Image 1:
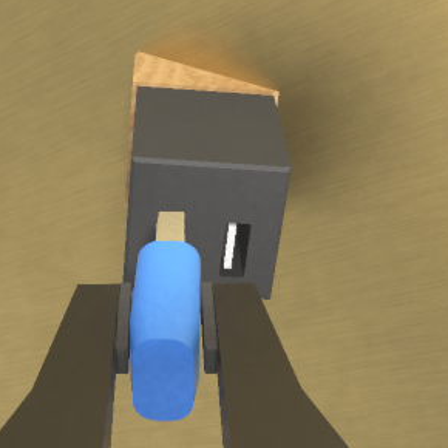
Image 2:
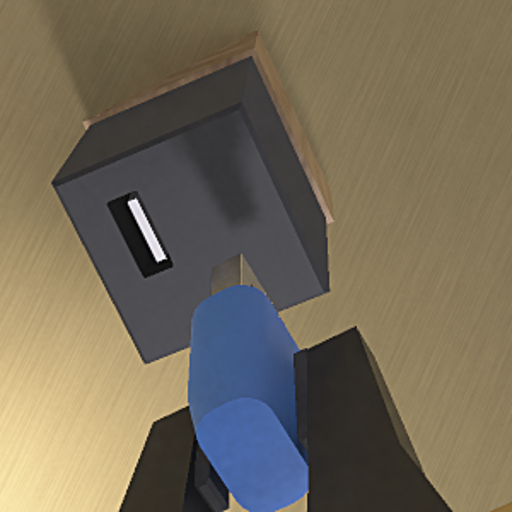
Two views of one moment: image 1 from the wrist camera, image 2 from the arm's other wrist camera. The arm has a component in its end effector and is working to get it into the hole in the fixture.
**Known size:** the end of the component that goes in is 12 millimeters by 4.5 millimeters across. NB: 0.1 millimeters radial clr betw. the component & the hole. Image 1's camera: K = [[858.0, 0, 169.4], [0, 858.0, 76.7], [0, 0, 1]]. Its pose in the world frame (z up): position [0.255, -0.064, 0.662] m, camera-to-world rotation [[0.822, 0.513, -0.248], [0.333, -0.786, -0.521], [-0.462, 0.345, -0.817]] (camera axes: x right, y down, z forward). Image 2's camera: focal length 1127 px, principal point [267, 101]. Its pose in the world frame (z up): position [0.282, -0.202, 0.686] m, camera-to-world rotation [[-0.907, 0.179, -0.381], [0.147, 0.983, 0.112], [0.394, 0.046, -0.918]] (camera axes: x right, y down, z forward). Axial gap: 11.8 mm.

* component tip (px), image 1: [171, 241]
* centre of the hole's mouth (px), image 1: [234, 250]
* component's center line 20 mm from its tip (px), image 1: [167, 314]
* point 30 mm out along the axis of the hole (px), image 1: [247, 367]
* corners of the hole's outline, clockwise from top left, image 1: [225, 222], [251, 224], [243, 277], [218, 276]
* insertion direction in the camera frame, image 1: [0.00, -0.43, 0.90]
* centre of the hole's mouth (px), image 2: [140, 234]
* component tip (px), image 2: [248, 296]
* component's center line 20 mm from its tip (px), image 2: [251, 380]
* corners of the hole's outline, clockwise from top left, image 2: [105, 202], [136, 189], [174, 266], [143, 278]
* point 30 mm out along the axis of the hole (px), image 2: [102, 332]
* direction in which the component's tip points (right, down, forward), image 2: [-0.03, -0.30, 0.95]
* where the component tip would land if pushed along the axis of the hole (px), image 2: [252, 260]
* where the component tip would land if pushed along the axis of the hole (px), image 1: [171, 202]
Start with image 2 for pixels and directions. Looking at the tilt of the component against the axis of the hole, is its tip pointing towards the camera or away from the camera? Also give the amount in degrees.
2° towards
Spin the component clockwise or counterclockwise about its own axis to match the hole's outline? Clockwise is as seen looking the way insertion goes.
clockwise
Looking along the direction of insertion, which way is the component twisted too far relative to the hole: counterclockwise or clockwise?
counterclockwise
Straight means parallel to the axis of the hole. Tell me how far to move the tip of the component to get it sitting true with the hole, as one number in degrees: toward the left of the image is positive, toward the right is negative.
-4°
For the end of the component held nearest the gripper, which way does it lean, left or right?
right
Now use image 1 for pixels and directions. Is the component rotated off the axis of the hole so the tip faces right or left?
right
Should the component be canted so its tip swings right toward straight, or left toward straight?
Left
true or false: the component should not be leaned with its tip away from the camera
true
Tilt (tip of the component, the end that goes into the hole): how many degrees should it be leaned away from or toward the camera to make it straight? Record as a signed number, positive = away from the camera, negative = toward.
-4°
